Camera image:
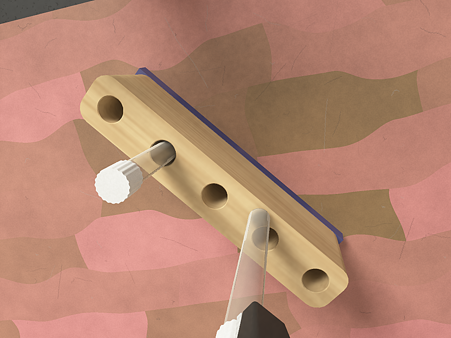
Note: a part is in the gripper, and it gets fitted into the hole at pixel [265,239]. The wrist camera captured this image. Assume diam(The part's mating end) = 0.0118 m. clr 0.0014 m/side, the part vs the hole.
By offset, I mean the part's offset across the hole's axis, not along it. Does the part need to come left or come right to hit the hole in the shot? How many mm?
Right, 5 mm

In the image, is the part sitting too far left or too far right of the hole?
Left

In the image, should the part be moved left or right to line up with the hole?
Right

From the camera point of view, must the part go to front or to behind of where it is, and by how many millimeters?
To behind, 12 mm

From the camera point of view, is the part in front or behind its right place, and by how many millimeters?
In front, 12 mm

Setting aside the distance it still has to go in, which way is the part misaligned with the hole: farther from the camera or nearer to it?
Nearer
